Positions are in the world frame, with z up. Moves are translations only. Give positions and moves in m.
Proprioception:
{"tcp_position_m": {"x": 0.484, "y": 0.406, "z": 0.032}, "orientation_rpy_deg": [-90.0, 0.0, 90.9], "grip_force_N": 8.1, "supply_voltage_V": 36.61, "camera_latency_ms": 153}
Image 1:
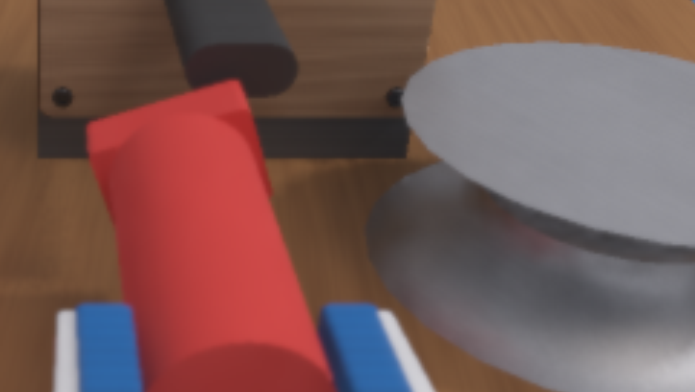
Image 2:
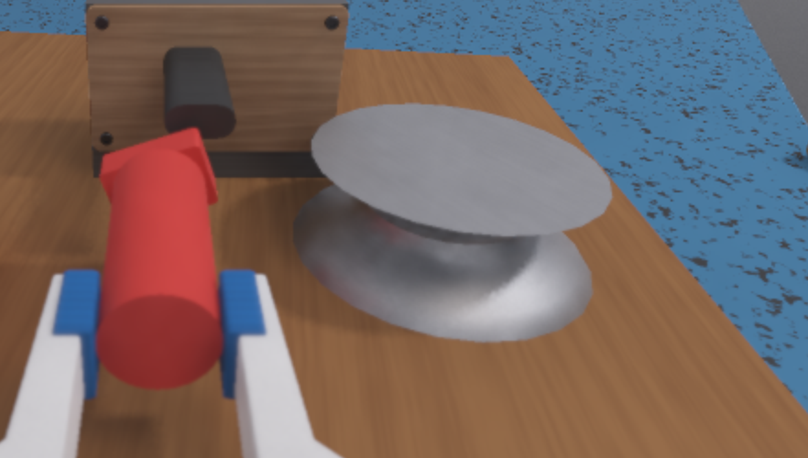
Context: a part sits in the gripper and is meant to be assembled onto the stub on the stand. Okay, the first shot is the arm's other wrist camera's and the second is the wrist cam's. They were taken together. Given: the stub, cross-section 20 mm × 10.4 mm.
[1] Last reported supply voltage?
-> 36.61 V
